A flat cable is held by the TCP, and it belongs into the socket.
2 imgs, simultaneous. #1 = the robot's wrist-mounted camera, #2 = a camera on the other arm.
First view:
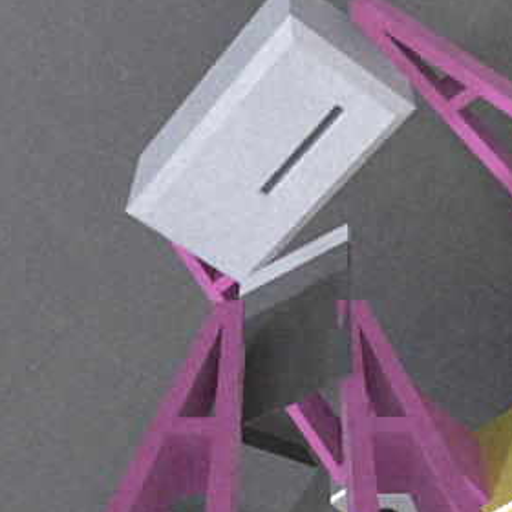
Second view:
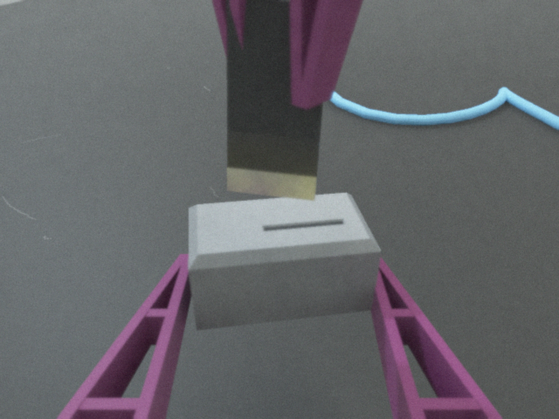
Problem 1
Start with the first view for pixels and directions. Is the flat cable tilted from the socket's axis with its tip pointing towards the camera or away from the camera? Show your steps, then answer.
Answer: If it were straight, the flat cable would be seen about 35° from end-on
It's seen about 28° from end-on
Its tail end leans 35 - 28 = 7° towards the camera, so its tip points away from the camera
Answer: away

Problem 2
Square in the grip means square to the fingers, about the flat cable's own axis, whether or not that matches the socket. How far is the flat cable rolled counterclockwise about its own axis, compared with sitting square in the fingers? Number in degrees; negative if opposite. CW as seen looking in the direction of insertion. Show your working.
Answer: Across its tip, its midline runs from (243, 281) to (349, 225)
Square in the fingers, that would run from (233, 253) to (357, 255)
So it's rolled about 32° counterclockwise
Answer: +32

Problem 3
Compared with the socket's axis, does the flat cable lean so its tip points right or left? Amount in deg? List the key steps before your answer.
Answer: Tip at (295, 254)
20 mm back along its center line: (286, 353)
If it were straight, that would be at (297, 373)
The difference has a component of 11.0 px left
At about 10.49 px/mm, that's 11.0 / 10.49 = 1.0 mm
Its tail end leans asin(1.0 / 20) = 3° that way, so its tip points right
Answer: right, 3°

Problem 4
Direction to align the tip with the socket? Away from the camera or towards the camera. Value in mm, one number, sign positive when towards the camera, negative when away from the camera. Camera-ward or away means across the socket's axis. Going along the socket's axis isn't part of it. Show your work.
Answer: The first view: tip at (295, 254), socket at (301, 152)
The second view: tip at (270, 194), socket at (304, 224)
Let g be the gap along the axis, d the offset away from the first view's camera, and s the offset to the right in the first view
s ≈ -1.0 mm
In the first view it looks 11.5 mm out along the axis: 0.48 g + 0.88 d + 0.01 s = 11.5
In the second view it looks 4.5 mm out along the axis: 0.81 g - 0.46 d - 0.35 s = 4.5
Solving: g = 9.6 mm, d = 7.9 mm
Answer: +7.9

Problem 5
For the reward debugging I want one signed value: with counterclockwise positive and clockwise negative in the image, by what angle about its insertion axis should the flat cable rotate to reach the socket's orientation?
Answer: 19°

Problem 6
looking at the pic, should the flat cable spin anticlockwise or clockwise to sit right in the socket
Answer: anticlockwise
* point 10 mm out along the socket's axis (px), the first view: (302, 196)
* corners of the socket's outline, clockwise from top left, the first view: (337, 106), (345, 111), (267, 196), (259, 191)
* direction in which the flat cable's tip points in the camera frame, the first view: [0.06, -0.40, 0.91]
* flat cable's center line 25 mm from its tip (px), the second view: (277, 27)
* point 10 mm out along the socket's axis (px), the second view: (306, 176)
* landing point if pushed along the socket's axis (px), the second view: (271, 242)
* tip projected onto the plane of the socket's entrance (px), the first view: (294, 209)
